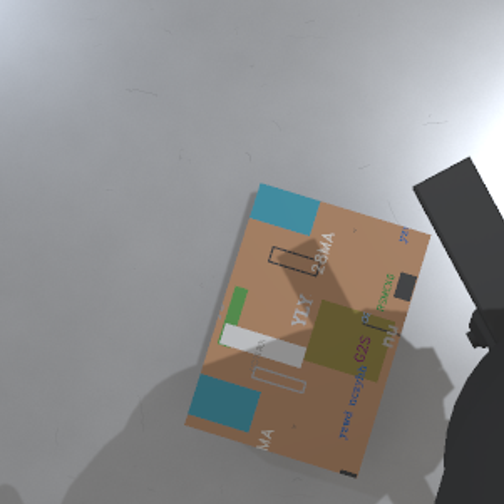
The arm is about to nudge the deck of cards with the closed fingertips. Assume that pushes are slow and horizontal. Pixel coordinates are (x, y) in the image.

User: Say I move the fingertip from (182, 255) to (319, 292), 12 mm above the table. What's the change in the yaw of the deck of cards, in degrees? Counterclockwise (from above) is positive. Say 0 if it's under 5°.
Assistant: -20
